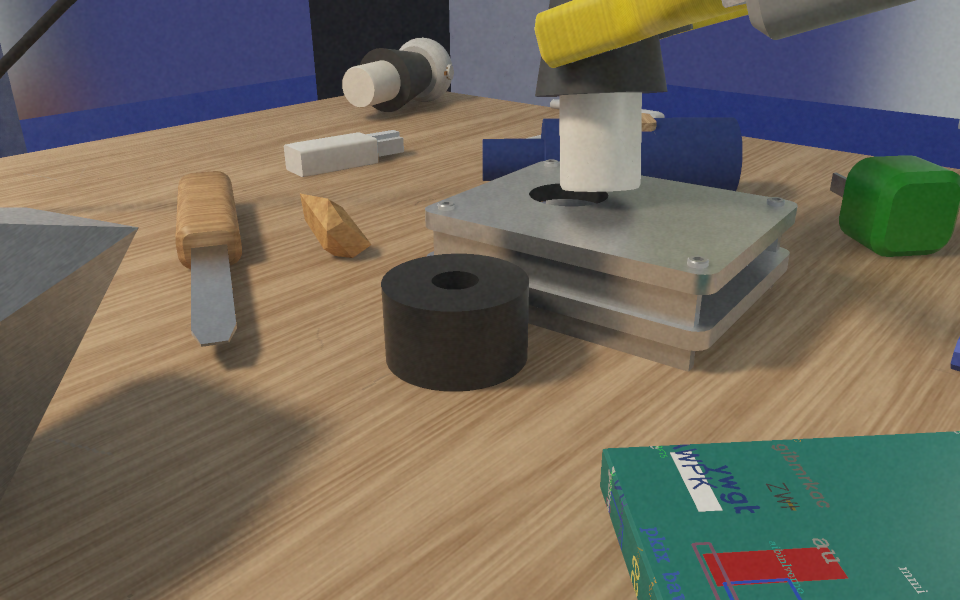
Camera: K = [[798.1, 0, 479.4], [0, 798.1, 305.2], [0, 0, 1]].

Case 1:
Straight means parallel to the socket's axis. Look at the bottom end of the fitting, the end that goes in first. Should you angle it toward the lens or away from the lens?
away
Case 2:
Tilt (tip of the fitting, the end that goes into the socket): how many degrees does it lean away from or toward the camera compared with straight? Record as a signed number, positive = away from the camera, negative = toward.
-11°
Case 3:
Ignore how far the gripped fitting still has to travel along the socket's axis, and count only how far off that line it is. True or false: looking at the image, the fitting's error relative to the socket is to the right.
True
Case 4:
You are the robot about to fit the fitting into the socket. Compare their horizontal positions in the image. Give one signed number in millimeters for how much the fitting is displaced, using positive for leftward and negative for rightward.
-9 mm
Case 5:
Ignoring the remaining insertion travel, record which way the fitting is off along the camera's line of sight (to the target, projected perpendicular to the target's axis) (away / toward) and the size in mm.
Toward, 5 mm
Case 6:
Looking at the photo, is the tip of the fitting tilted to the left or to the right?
To the right.
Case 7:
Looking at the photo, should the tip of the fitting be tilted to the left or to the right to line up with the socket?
To the left.
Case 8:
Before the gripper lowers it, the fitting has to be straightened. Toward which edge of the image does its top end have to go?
Right
